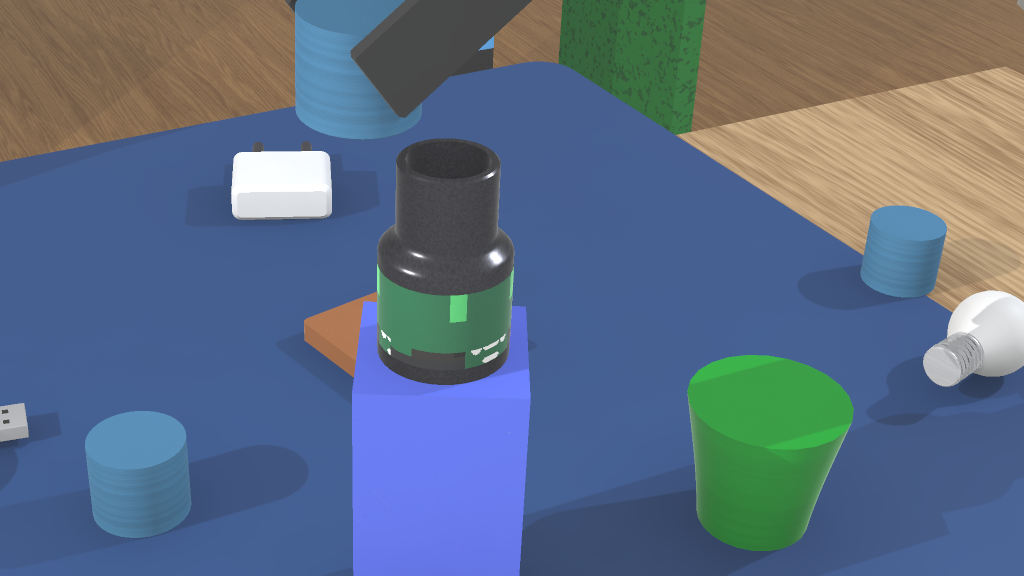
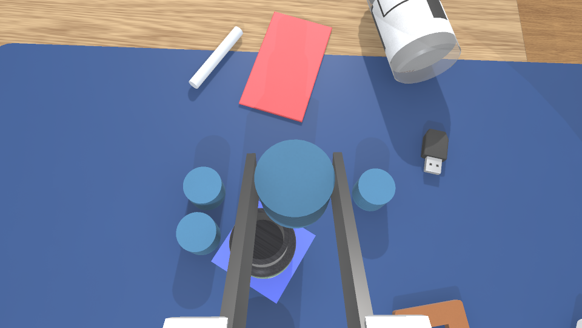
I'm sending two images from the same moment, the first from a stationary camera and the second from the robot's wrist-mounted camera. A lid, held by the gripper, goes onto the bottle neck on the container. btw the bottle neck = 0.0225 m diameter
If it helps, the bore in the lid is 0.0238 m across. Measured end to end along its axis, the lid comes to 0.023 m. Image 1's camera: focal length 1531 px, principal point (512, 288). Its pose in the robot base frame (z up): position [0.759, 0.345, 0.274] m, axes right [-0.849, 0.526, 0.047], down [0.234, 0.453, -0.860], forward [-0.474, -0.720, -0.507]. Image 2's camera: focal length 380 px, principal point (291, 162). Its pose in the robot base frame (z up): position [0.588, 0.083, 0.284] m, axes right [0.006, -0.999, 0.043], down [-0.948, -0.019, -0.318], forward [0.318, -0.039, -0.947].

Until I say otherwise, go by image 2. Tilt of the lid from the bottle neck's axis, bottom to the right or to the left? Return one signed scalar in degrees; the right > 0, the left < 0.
+3
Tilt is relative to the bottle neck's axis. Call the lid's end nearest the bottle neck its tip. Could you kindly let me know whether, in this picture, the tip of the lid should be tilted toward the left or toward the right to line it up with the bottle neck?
The tip should be tilted toward the left.
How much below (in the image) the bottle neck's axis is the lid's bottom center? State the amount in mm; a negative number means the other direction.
-14.8
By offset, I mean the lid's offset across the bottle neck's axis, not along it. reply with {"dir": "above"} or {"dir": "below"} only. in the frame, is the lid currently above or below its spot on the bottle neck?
{"dir": "above"}
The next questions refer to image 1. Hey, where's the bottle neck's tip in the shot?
(448, 159)
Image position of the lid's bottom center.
(358, 110)
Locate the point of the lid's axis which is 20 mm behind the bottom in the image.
(360, 23)
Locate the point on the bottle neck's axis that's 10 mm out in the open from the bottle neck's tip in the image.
(449, 116)
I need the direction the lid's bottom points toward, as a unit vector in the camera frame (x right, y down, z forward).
[-0.07, 0.83, 0.55]
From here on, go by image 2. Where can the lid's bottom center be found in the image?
(294, 194)
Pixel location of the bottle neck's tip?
(261, 235)
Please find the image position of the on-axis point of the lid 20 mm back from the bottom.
(294, 179)
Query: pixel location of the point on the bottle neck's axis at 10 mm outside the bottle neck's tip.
(260, 231)
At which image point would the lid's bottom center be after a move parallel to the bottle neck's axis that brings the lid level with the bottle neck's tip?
(293, 199)
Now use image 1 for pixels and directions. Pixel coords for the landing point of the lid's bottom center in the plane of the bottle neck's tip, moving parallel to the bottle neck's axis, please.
(359, 149)
